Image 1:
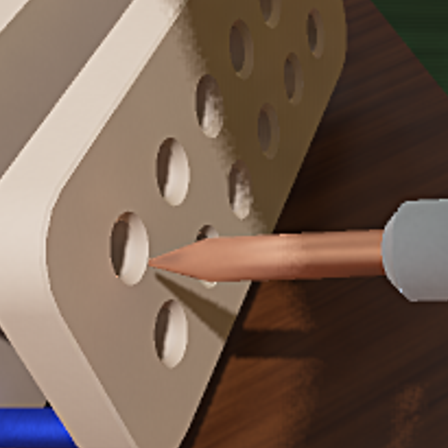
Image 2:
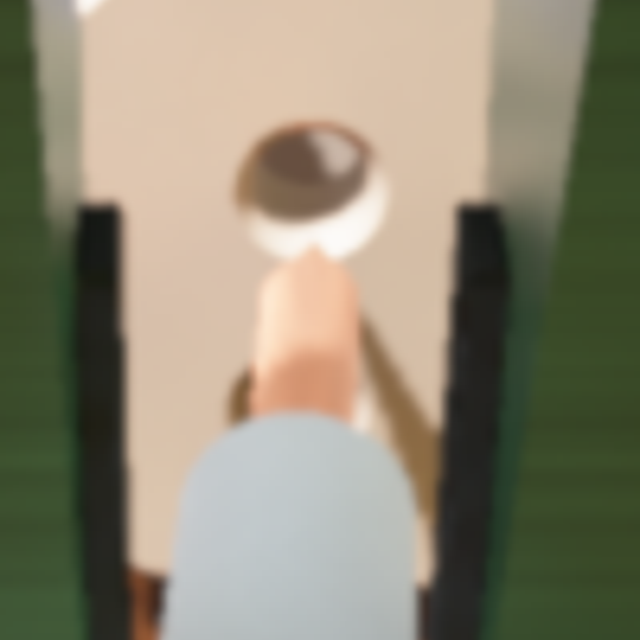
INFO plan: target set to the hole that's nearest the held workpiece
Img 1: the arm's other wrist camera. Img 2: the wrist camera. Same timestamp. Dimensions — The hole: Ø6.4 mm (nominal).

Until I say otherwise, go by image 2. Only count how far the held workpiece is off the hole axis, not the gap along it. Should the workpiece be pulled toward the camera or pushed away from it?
pulled
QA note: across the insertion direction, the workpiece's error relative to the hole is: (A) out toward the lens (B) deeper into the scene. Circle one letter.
B
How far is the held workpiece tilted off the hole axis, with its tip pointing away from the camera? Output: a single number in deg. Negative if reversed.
7
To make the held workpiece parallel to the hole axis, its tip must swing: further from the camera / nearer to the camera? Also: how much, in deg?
Nearer, 7°
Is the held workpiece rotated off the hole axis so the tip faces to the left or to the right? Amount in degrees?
Right, 3°
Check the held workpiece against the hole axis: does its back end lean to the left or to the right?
Left
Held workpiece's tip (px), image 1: x=150, y=262
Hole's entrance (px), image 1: x=129, y=248
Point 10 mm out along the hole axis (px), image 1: x=215, y=248
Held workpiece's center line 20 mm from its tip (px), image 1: x=310, y=255
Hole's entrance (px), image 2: x=310, y=191
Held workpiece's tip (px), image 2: x=314, y=246
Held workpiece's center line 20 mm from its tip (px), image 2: x=304, y=406
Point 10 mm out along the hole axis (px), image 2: x=315, y=285
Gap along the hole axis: 1 mm
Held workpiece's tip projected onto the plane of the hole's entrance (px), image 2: x=314, y=234
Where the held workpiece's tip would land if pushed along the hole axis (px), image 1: x=139, y=262
